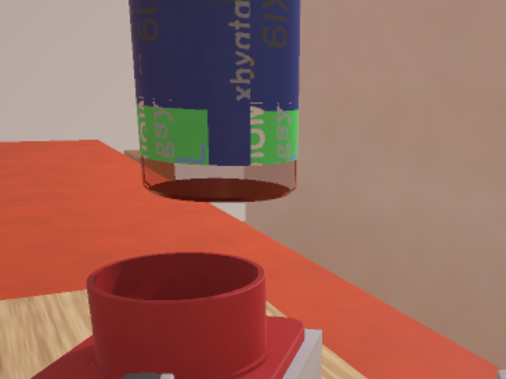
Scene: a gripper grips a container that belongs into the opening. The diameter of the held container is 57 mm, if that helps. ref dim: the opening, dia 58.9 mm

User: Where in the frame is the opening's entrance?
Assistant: (178, 273)
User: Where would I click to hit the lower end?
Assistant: (221, 189)
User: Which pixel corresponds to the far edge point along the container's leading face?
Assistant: (218, 178)
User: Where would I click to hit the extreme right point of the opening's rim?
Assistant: (258, 270)
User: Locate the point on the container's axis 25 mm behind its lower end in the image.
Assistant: (219, 119)
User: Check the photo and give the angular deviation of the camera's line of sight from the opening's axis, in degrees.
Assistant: 73
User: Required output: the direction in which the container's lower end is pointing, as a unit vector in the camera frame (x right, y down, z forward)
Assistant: [-0.04, 0.92, 0.38]
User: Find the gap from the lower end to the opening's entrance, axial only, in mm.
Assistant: 28.3
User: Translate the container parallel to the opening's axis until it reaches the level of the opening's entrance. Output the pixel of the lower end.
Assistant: (225, 261)
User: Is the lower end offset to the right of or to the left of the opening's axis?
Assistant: right
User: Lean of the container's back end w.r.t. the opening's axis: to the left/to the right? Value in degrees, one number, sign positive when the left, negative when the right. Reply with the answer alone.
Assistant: -1
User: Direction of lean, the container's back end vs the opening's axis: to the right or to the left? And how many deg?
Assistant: 1° right
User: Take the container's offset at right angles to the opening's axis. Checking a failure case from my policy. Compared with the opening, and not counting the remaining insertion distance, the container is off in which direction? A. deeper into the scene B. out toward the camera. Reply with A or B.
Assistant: A
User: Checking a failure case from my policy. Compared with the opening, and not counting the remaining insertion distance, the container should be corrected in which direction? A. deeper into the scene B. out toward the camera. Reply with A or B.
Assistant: B
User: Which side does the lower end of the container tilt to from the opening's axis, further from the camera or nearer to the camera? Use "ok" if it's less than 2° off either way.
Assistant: ok
